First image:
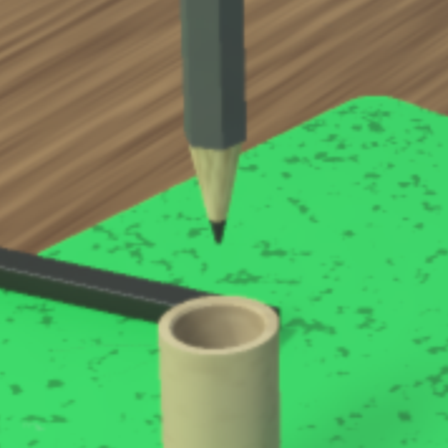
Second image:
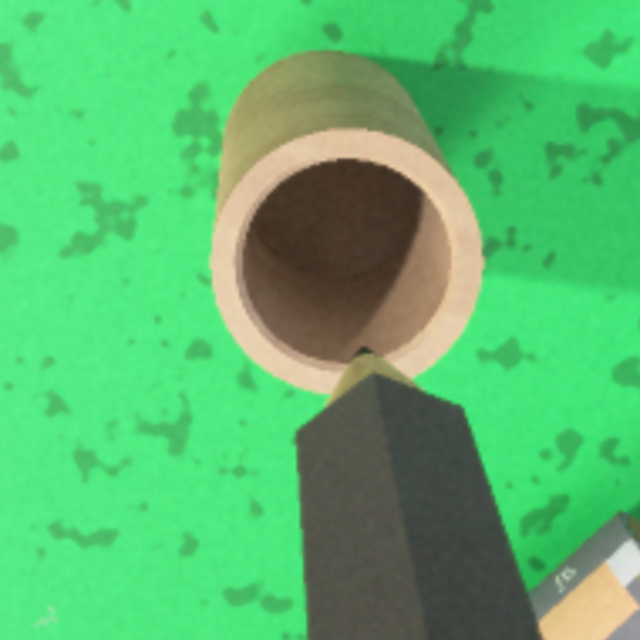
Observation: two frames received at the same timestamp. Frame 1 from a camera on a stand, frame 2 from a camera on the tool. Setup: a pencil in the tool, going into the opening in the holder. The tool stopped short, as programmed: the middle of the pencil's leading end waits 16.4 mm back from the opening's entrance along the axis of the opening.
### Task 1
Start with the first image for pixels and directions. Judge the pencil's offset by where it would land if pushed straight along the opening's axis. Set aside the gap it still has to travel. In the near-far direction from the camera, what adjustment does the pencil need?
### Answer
Move it farther from the camera.
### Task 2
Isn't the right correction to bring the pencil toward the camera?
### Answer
No
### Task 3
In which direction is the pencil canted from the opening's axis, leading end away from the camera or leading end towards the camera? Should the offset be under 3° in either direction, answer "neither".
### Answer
neither
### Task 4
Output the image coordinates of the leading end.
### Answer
(218, 243)
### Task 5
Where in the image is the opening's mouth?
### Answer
(218, 324)
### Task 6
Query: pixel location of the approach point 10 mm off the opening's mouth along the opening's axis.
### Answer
(217, 272)
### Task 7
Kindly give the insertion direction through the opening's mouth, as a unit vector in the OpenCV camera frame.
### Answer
[-0.04, 0.93, 0.37]
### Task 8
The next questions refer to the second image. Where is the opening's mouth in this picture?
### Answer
(347, 263)
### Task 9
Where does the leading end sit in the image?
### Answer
(364, 354)
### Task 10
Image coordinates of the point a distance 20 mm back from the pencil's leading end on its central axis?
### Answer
(386, 468)
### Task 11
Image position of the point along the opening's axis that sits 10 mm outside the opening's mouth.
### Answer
(354, 299)
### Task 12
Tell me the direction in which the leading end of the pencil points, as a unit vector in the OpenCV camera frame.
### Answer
[-0.04, -0.13, 0.99]
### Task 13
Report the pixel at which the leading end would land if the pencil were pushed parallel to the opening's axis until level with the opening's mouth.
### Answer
(350, 288)
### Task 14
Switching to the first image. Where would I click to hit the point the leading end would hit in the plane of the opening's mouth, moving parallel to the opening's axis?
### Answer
(221, 329)
